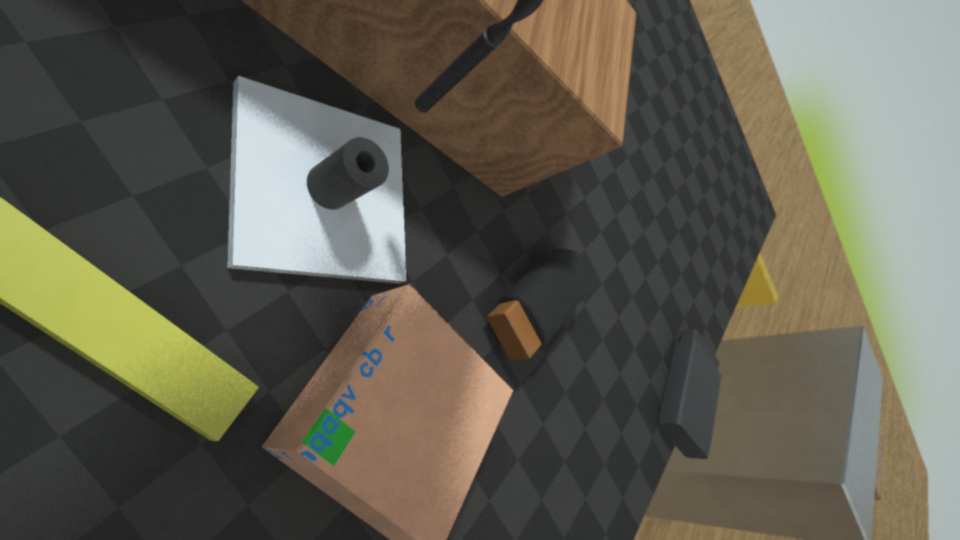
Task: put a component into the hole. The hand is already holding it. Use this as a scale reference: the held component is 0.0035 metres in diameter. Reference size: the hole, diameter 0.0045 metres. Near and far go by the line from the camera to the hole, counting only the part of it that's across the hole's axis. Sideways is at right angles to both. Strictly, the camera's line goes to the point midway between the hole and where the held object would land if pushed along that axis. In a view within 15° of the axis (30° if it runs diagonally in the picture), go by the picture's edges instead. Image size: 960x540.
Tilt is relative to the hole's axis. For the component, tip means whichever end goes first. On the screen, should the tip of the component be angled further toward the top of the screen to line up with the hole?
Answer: Yes

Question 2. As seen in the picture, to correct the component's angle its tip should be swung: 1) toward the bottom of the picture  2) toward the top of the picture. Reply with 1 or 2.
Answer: 2

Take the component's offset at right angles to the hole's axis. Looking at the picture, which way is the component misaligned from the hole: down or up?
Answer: Up

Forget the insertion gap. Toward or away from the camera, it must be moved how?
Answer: Toward the camera

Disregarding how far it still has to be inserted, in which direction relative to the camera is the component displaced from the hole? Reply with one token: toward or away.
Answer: away

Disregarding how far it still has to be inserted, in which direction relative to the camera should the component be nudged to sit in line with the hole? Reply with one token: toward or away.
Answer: toward
